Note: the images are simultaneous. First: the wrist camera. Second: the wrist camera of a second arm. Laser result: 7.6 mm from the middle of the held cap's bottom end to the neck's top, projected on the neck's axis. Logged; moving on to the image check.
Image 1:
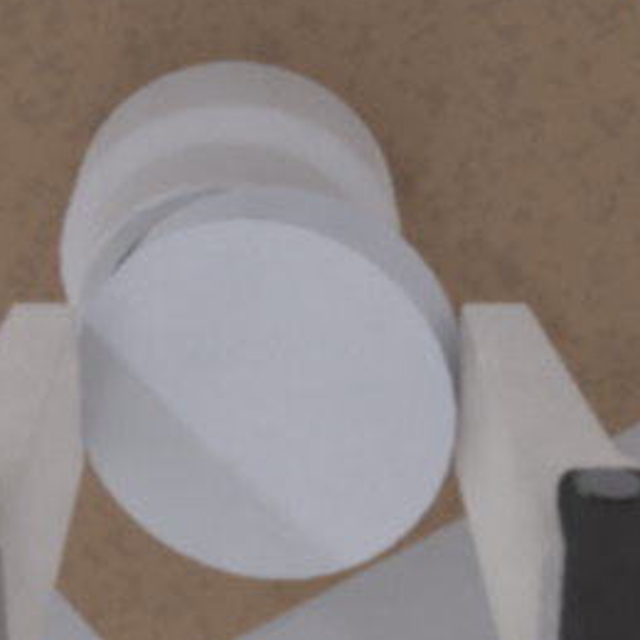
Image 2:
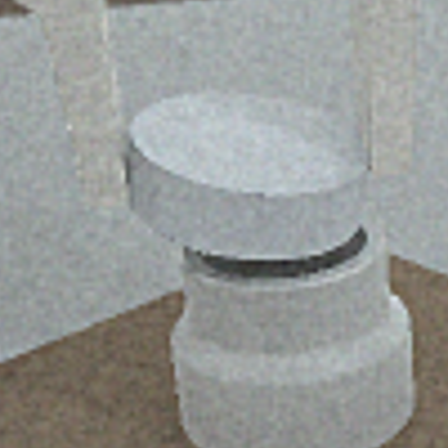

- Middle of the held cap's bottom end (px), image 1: [278, 359]
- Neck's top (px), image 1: [226, 327]
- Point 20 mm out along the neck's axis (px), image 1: [221, 422]
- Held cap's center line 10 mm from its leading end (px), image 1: [259, 399]
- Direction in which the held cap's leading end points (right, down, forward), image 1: [0.27, -0.29, 0.92]
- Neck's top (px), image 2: [282, 242]
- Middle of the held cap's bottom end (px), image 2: [244, 204]
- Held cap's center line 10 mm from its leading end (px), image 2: [250, 149]
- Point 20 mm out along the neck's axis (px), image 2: [272, 128]
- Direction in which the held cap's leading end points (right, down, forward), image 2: [-0.15, 0.84, 0.52]
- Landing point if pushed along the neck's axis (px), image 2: [249, 246]
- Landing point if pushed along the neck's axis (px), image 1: [278, 326]
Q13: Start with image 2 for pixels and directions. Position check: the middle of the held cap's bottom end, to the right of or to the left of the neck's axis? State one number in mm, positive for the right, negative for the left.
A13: -6
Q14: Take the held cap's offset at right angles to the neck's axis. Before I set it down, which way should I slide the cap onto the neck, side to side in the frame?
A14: Right
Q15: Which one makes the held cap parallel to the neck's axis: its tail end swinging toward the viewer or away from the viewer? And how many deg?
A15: 5.1° away
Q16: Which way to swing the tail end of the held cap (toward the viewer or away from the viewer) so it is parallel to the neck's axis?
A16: Away
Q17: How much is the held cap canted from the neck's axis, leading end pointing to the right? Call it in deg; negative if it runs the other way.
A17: -11.3
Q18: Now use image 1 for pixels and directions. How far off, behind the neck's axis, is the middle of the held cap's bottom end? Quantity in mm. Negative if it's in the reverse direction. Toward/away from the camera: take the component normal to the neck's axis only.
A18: 0
